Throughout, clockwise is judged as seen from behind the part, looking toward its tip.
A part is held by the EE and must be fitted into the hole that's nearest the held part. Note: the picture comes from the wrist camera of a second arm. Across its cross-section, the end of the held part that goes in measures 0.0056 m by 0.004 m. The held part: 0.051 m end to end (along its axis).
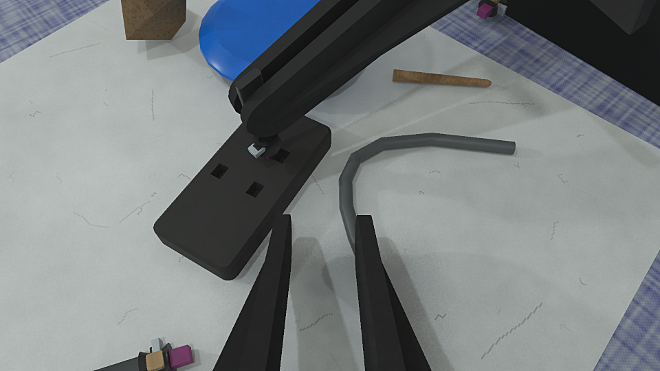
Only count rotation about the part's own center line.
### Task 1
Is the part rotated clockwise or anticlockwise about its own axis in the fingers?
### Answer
anticlockwise
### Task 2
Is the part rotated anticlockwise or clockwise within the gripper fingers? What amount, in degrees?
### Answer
anticlockwise, 14.7°
